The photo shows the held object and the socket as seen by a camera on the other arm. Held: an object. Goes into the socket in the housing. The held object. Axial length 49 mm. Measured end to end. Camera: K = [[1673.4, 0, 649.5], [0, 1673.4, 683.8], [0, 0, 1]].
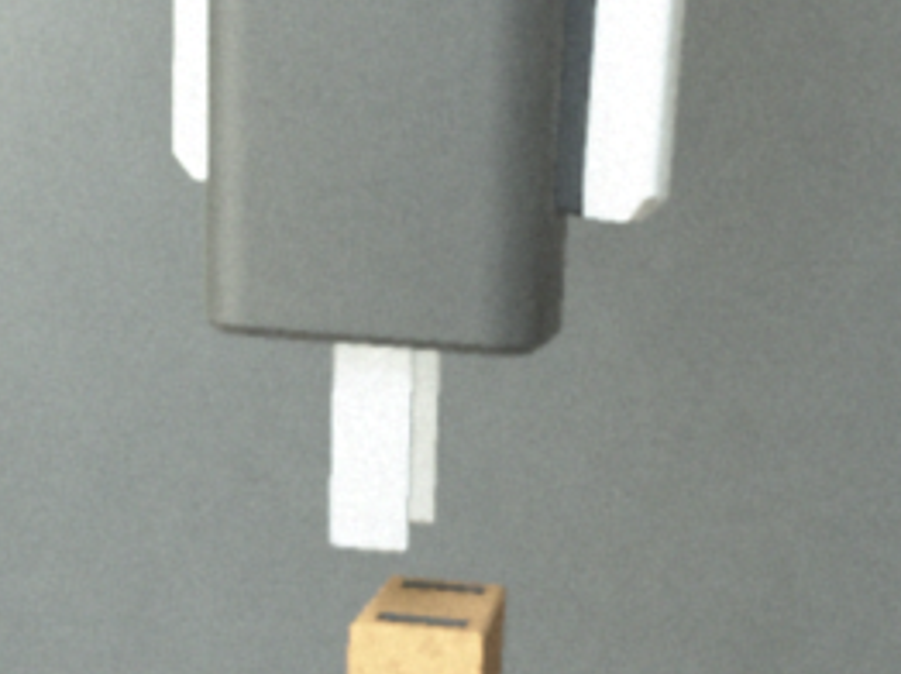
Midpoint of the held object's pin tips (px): (385, 533)
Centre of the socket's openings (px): (433, 603)
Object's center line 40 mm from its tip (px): (399, 54)
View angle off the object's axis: 78°
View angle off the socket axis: 76°
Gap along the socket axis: 6 mm
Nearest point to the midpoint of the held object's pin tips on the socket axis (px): (437, 536)
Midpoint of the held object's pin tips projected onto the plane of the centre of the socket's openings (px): (382, 600)
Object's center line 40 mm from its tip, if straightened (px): (406, 55)
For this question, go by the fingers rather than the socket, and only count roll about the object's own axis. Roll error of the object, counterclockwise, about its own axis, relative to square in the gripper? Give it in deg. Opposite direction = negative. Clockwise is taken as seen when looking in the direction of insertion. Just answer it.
21
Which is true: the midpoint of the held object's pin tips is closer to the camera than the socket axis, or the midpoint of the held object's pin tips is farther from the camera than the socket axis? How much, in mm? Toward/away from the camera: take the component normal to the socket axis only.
0 mm
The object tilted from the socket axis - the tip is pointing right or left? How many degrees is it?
Right, 1°
